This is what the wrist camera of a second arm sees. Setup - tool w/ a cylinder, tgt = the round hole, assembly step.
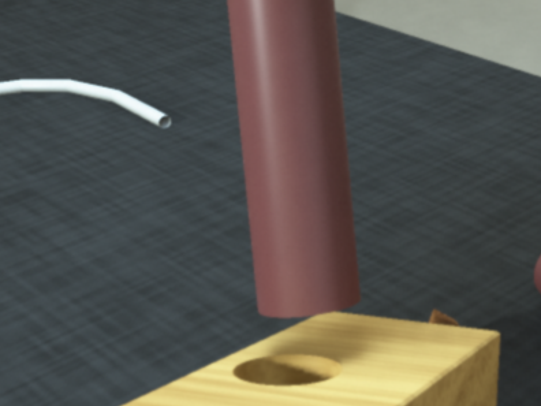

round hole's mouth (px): (288, 369)
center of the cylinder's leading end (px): (310, 304)
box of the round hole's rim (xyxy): [232, 354, 342, 386]
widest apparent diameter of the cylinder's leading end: 103 px
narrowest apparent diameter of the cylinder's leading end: 21 px
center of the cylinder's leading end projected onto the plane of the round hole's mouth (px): (308, 354)
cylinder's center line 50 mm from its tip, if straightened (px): (317, 82)
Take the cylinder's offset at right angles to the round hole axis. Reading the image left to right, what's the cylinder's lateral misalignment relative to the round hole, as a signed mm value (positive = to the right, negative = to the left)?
+4.1 mm
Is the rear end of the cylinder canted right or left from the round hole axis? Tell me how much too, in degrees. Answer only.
left, 7°
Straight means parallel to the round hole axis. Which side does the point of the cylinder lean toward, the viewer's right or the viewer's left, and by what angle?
The viewer's right, 7°
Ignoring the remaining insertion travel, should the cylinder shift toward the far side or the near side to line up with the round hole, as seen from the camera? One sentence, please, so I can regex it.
It should shift toward the near side.
